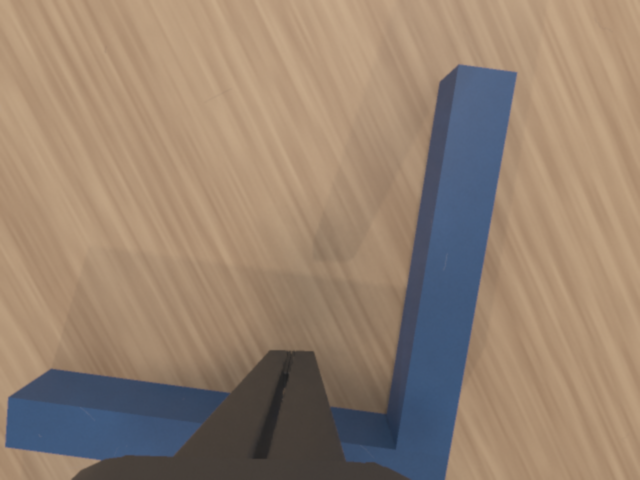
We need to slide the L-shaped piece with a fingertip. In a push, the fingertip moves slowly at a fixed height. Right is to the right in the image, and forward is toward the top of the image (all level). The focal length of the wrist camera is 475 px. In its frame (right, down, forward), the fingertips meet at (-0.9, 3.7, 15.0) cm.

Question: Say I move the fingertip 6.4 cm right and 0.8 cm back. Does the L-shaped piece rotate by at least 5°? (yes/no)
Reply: no

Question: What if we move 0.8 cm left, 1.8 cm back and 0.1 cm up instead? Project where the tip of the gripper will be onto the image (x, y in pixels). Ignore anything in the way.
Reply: (268, 413)

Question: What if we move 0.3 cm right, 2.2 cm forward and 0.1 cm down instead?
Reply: (299, 289)
